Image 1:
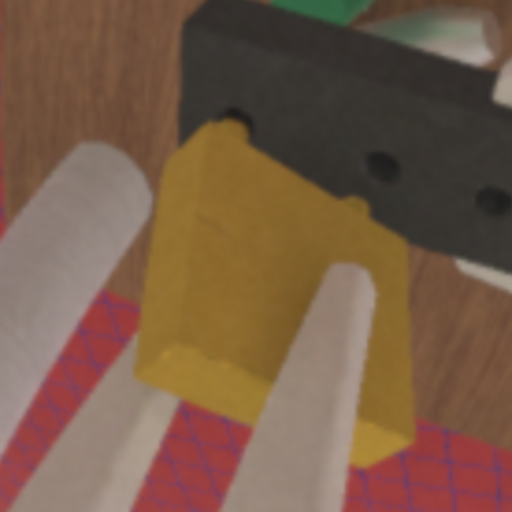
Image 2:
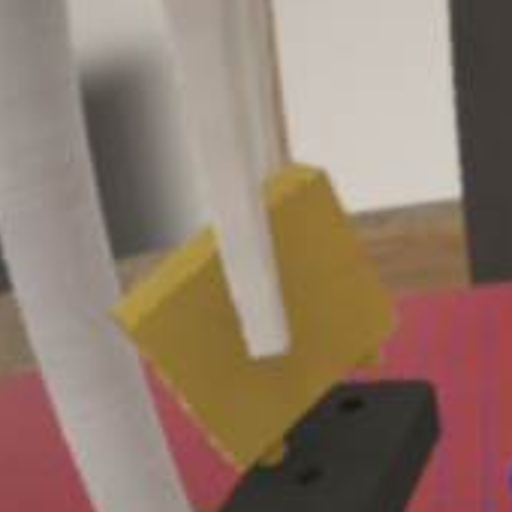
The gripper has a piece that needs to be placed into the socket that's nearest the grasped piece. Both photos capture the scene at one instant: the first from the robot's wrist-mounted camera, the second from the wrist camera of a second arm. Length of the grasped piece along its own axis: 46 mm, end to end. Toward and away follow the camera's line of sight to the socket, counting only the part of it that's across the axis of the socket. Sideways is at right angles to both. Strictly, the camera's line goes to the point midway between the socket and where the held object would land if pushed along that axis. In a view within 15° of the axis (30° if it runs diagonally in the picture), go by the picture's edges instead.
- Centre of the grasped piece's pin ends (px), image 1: [293, 170]
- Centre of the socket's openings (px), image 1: [307, 146]
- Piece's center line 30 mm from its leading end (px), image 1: [283, 319]
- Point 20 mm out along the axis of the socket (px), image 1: [264, 218]
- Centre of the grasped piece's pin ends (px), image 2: [323, 408]
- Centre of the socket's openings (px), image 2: [330, 436]
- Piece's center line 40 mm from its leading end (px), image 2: [229, 262]
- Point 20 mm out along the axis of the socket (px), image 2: [309, 351]
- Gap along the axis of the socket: 7 mm
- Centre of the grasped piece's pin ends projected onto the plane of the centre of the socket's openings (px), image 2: [330, 436]
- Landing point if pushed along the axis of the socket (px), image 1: [307, 146]

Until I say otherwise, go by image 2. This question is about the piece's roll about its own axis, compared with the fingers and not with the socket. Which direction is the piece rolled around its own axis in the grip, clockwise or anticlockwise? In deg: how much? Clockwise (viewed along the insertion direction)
Anticlockwise, 29°

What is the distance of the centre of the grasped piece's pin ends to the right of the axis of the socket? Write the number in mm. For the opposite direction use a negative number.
0

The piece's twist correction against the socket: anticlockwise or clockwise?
The twist correction is anticlockwise.

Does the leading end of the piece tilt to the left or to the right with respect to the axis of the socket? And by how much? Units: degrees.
Right, 16°

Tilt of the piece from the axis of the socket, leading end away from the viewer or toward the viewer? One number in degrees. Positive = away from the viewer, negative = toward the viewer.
12

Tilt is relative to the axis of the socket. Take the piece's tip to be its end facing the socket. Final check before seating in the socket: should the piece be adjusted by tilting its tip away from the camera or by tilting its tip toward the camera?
It should be adjusted by tilting its tip 12° toward the camera.
